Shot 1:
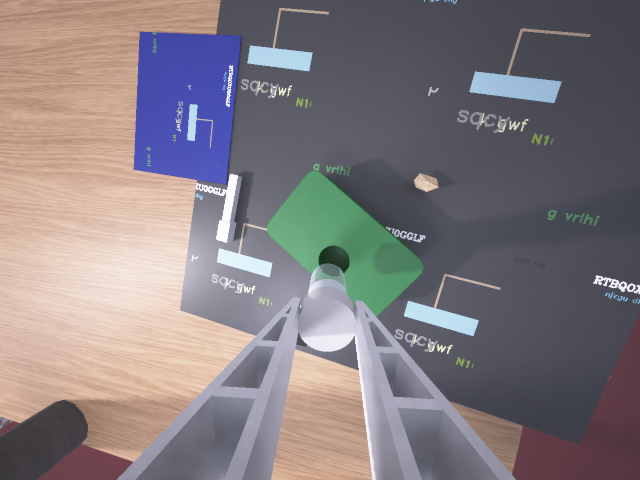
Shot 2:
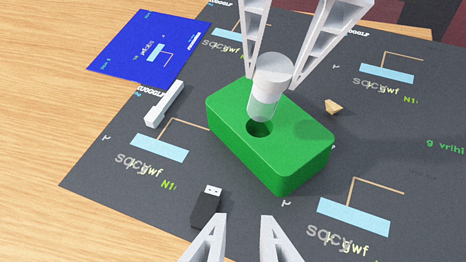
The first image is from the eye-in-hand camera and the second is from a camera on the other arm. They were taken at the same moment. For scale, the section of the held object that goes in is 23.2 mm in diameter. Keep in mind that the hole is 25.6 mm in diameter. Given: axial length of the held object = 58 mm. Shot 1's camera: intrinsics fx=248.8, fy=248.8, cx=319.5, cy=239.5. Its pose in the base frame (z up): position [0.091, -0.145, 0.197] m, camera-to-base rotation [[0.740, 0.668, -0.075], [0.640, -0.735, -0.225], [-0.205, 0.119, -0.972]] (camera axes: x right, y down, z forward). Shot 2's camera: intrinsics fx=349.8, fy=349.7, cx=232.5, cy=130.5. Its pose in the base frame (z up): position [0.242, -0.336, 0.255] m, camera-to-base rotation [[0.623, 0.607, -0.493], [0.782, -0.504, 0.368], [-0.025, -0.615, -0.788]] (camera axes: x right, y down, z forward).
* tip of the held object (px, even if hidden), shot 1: (328, 278)
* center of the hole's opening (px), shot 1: (333, 261)
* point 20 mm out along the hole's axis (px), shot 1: (329, 266)
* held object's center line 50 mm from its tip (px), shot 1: (327, 317)
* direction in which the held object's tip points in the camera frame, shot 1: [0.04, -0.23, 0.97]
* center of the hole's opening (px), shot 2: (259, 126)
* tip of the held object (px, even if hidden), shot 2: (260, 111)
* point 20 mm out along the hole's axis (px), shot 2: (260, 112)
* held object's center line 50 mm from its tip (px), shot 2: (272, 73)
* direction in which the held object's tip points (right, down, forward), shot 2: [-0.12, 0.49, 0.86]
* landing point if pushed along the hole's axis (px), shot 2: (258, 132)
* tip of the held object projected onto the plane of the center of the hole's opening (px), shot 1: (334, 269)
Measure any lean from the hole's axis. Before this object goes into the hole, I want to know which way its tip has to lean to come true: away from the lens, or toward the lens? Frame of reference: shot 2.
Toward the lens
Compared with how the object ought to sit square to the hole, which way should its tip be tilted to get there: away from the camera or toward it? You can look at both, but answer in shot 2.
Toward it
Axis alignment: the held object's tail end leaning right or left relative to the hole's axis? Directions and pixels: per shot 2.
right
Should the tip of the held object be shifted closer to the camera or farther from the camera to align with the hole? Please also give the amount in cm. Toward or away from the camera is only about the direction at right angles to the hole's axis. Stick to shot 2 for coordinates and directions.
farther, 0.65 cm
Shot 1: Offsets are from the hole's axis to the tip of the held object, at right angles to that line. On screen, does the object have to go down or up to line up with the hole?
Up
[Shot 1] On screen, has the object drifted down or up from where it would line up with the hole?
Down
